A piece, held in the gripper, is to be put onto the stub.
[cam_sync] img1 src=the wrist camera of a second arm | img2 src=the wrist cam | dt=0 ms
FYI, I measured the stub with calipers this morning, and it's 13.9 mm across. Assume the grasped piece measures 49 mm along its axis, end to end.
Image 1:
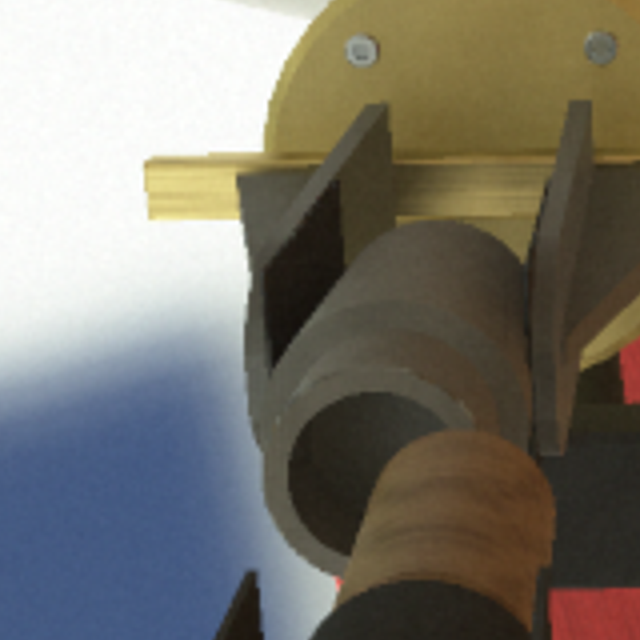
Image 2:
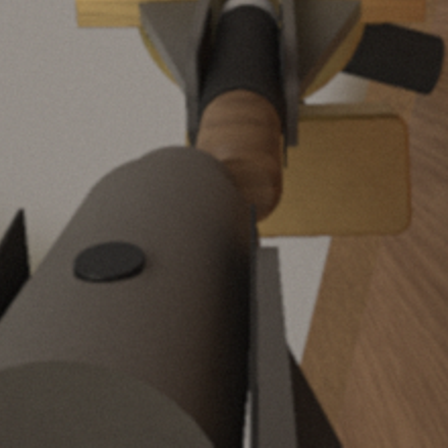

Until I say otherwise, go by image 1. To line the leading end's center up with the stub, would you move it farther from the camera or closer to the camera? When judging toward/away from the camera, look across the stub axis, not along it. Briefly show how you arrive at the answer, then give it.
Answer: Leading end at (376, 477), stub at (465, 503)
Gap along the axis ≈ 4.2 mm
Pushed straight on, it lands at (366, 504)
Its miss has a component of 26.8 px farther from the camera
Scale that way ≈ 11.75 px/mm
Offset = 26.8 / 11.75 = 2.3 mm
Answer: Closer
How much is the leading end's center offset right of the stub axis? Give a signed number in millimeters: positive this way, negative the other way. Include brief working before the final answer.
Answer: Leading end at (376, 477), stub at (465, 503)
Gap along the axis ≈ 4.2 mm
Pushed straight on, it lands at (366, 504)
Its miss has a component of 94.9 px left
Scale that way ≈ 13.04 px/mm
Offset = 94.9 / 13.04 = 7.3 mm
Answer: -7.3
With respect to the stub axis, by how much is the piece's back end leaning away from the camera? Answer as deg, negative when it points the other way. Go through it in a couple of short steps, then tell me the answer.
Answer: Leading end at (376, 477)
30 mm back along its center line: (419, 368)
If it were straight, that would be at (427, 333)
The difference has a component of 35.0 px farther from the camera
At about 9.17 px/mm, that's 35.0 / 9.17 = 3.8 mm
Its back end leans asin(3.8 / 30) = 7° that way, so its leading end points closer to the camera
Answer: 7
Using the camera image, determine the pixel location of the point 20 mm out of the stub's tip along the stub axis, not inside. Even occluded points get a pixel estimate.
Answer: (490, 392)
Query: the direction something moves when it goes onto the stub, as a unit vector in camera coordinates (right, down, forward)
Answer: [-0.01, 0.24, -0.97]
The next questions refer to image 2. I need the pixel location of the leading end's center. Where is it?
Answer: (179, 208)
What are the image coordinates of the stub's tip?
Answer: (235, 191)
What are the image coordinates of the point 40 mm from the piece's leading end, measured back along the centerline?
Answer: (103, 421)
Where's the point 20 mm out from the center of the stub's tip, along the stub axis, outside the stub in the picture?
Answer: (228, 282)
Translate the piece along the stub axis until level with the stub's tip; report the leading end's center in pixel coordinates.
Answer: (183, 192)
